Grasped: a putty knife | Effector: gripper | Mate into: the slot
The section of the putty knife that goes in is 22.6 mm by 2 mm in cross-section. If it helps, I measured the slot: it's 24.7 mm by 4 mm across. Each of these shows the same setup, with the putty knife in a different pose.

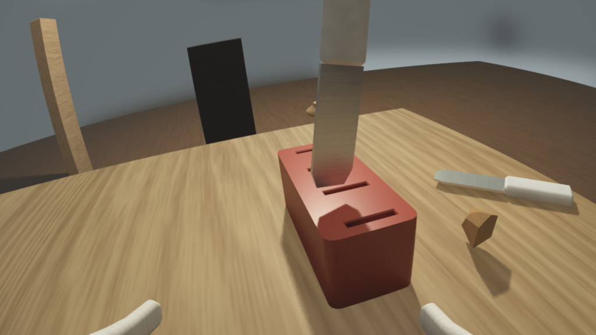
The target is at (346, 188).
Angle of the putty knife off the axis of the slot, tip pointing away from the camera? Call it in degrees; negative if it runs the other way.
-4
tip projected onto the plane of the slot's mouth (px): (331, 200)
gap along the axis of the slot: 8 mm

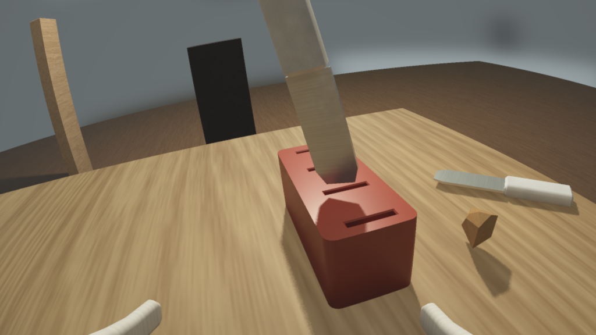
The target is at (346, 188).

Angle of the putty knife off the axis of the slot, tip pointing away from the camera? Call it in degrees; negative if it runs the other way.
1
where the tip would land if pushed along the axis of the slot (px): (341, 193)
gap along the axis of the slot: 6 mm

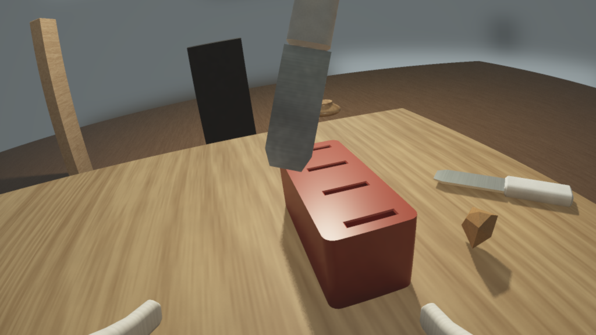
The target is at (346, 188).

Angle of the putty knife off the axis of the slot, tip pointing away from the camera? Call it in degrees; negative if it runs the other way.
-15
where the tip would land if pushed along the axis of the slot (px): (290, 204)
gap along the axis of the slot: 20 mm

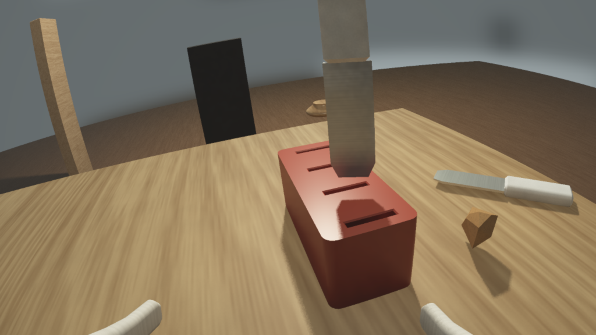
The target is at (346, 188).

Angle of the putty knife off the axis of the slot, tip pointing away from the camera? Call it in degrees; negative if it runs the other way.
1
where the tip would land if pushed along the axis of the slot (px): (354, 190)
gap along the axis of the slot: 8 mm

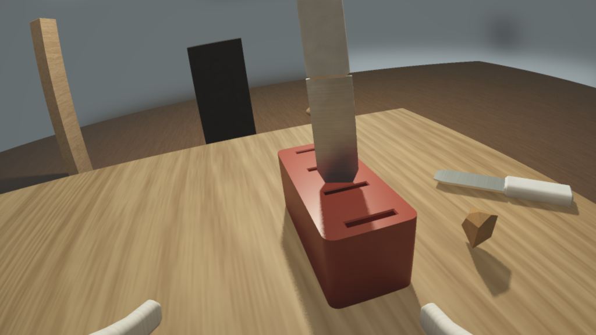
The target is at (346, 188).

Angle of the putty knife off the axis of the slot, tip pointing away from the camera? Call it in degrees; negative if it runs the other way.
2
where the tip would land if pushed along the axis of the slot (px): (339, 182)
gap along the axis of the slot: 0 mm
